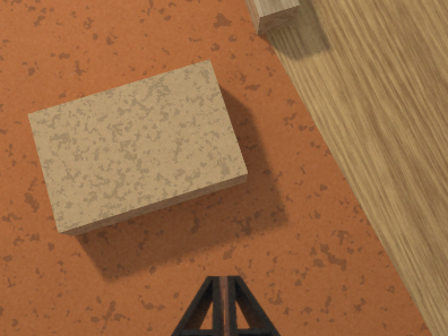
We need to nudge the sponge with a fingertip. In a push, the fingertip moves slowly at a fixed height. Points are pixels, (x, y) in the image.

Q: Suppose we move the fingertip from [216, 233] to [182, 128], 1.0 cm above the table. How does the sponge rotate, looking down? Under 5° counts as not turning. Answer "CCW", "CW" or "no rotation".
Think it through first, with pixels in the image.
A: In the image, it goes mostly up.
The center of mass is at [140, 149].
The push's line passes right of the center of mass.
Pushing up, right of the center of mass, turns it counterclockwise.
Answer: CCW
